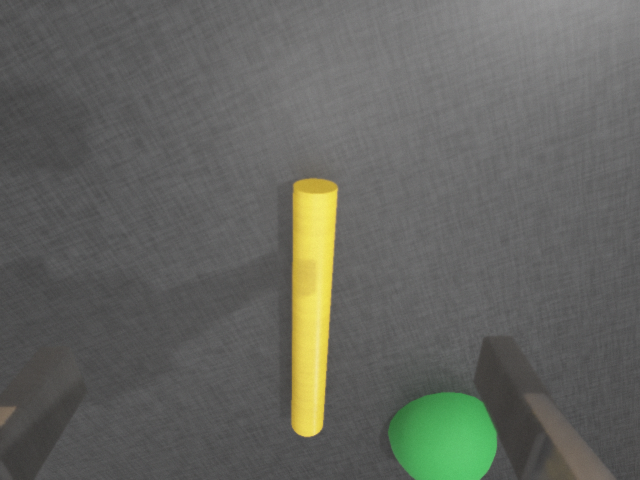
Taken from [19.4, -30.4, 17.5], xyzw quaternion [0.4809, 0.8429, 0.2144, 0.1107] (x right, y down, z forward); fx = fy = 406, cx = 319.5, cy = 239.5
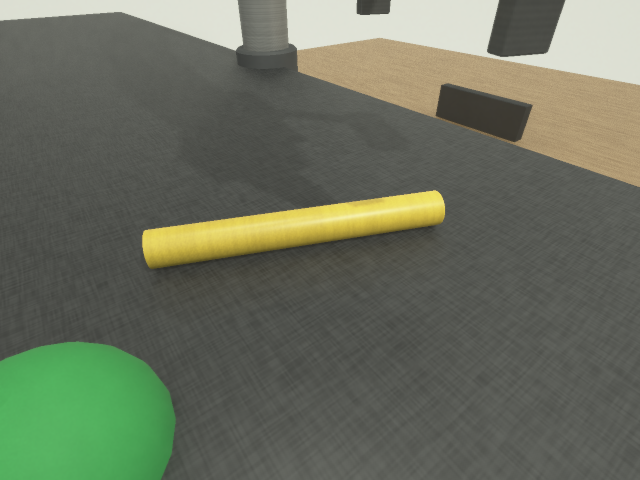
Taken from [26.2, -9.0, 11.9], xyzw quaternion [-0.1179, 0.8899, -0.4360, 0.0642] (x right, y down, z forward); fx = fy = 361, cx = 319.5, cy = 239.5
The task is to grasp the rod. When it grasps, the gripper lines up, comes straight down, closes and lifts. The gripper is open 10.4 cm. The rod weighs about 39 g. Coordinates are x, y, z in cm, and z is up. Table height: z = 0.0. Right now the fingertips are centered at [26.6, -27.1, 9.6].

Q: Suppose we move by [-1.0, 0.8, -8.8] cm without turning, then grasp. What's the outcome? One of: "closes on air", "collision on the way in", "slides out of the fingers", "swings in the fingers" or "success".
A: success
